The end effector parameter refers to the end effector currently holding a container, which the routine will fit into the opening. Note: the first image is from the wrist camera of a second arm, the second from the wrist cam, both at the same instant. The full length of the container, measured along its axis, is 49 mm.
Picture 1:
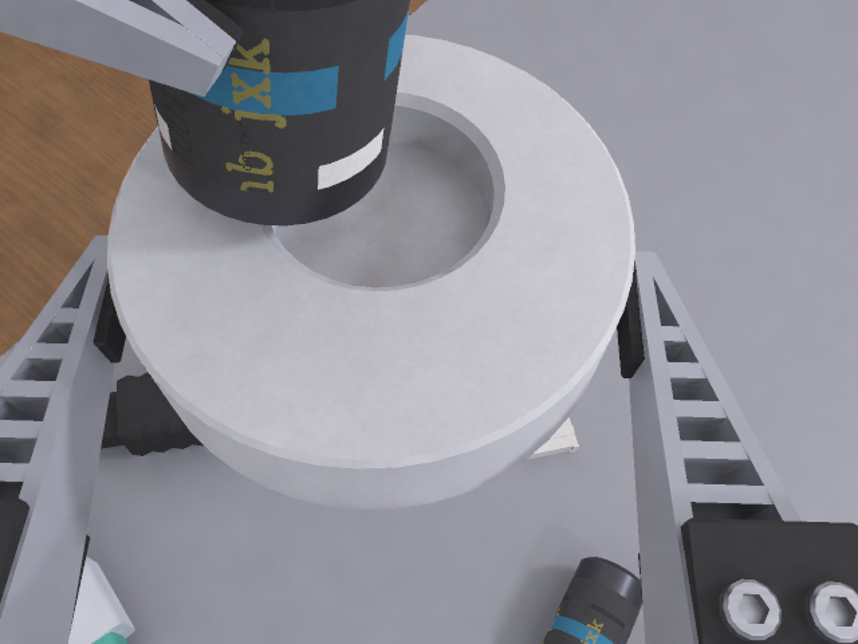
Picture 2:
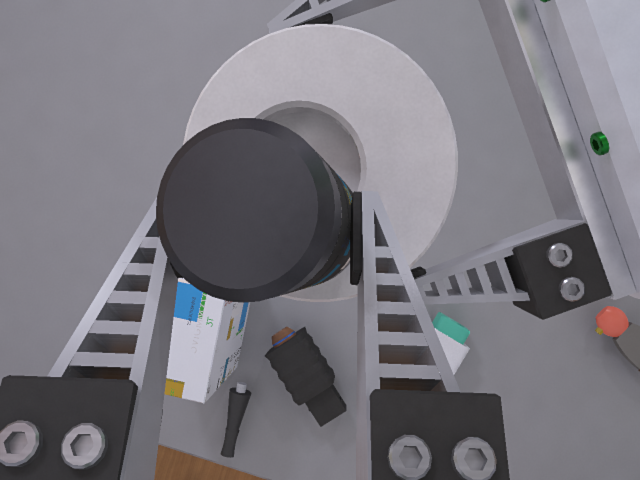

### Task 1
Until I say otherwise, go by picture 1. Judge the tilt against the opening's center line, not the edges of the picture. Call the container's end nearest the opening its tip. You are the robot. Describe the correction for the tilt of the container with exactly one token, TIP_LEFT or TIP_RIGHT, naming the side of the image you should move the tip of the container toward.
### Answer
TIP_RIGHT

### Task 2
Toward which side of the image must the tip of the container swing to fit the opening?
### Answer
Right

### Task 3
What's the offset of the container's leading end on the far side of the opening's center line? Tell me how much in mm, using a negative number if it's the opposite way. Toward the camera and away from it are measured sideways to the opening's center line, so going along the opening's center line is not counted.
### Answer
5

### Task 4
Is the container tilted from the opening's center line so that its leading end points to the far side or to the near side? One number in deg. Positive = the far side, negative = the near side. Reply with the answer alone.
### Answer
-2

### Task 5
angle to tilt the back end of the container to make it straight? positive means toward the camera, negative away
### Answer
+2°

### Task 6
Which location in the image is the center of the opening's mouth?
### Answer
(380, 183)

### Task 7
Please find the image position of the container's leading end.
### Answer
(278, 150)

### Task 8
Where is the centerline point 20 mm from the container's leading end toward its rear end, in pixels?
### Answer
(275, 8)

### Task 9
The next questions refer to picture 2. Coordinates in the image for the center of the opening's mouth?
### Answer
(298, 169)

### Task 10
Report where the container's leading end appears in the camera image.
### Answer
(304, 226)

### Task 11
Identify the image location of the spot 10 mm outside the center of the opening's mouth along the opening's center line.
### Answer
(293, 166)

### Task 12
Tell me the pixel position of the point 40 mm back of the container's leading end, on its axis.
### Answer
(256, 213)

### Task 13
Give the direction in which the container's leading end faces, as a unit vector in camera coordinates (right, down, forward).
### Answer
[0.16, 0.04, 0.99]

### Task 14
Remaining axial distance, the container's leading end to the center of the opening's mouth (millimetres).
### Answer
2 mm

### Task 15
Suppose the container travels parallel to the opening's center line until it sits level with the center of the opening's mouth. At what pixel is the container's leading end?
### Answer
(305, 226)

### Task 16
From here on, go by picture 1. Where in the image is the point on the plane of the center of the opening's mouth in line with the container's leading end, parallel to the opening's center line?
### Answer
(280, 160)

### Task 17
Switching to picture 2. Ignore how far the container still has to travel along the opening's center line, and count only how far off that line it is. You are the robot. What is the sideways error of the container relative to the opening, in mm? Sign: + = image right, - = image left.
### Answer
+1 mm
